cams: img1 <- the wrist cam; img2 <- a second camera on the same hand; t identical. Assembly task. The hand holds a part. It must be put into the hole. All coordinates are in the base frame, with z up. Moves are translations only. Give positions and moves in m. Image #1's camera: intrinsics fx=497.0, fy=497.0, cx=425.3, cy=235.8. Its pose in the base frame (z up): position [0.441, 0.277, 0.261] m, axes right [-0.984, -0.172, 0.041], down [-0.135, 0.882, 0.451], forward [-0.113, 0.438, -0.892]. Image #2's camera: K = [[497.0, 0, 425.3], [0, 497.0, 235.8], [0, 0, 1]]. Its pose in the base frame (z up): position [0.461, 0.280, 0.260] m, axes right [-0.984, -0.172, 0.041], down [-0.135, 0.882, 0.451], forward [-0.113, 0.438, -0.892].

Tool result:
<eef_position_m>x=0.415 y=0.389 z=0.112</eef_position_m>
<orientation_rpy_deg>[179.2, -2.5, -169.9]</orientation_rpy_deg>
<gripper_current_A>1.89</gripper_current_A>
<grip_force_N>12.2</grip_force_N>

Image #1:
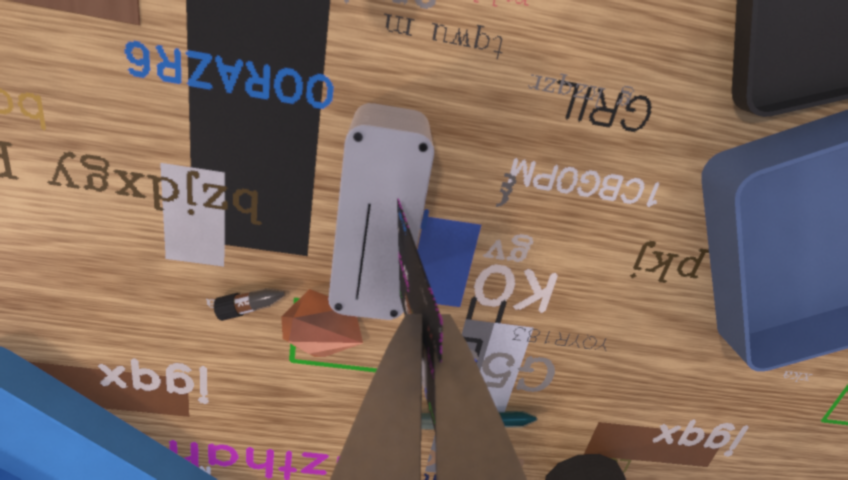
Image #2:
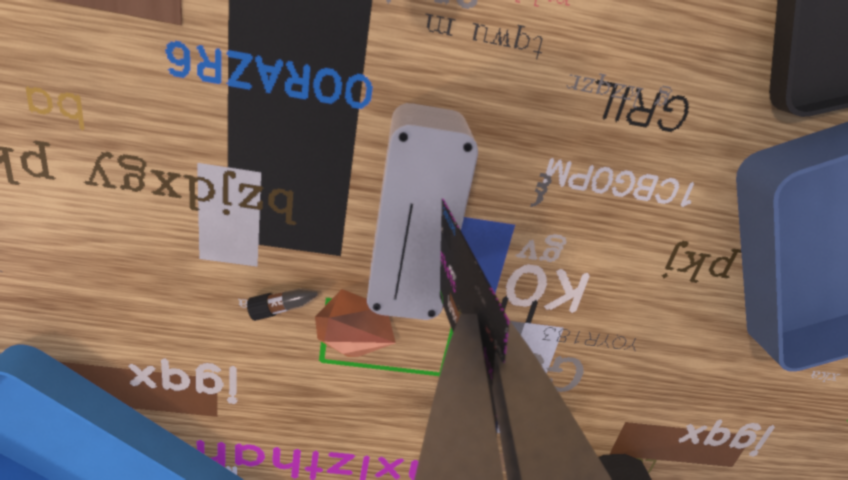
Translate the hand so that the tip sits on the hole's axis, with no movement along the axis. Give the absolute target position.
x=0.432 y=0.399 z=0.112
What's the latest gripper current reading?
1.89 A
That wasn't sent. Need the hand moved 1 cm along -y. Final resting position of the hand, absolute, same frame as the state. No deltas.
x=0.415 y=0.379 z=0.112
